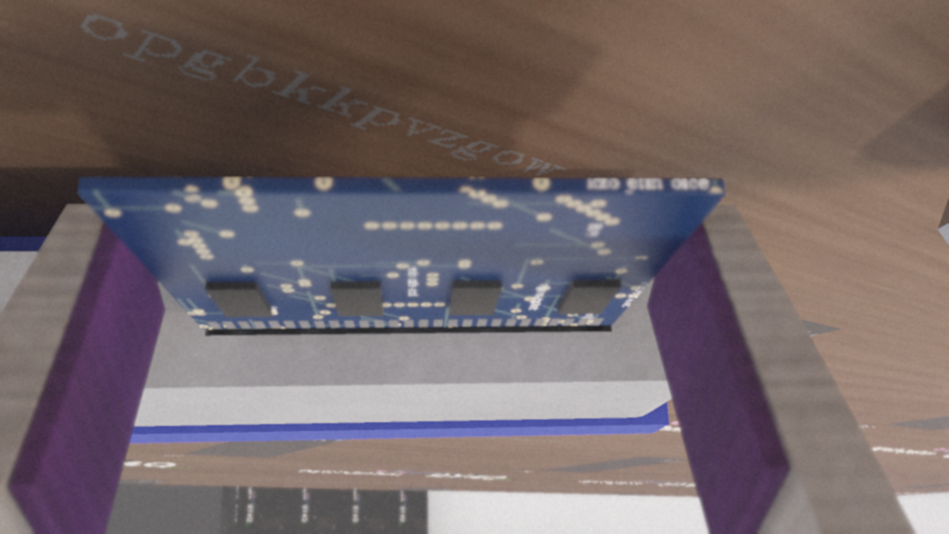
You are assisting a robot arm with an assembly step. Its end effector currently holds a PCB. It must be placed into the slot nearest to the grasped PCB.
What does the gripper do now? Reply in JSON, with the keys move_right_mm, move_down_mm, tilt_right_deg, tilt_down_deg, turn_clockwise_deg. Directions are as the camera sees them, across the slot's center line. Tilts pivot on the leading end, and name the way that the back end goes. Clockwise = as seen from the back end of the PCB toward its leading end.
{"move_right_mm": 0.1, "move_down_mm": 0.0, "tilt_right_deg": 0, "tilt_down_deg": 0, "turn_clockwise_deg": 0}
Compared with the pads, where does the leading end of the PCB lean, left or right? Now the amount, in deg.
0 degrees
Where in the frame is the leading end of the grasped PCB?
[410, 321]
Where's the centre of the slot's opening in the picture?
[411, 326]
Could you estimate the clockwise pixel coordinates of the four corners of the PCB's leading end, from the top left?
[209, 317], [605, 314], [606, 325], [208, 329]
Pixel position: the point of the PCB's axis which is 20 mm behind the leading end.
[410, 278]
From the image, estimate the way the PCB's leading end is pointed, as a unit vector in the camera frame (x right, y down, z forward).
[-0.07, 0.31, 0.95]
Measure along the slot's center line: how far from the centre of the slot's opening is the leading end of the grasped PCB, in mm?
Can't tell exactly from nearly end-on: probably 0 to 14 mm. A side view would settle it.
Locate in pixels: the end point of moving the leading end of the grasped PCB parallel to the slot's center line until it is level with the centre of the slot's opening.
[410, 325]
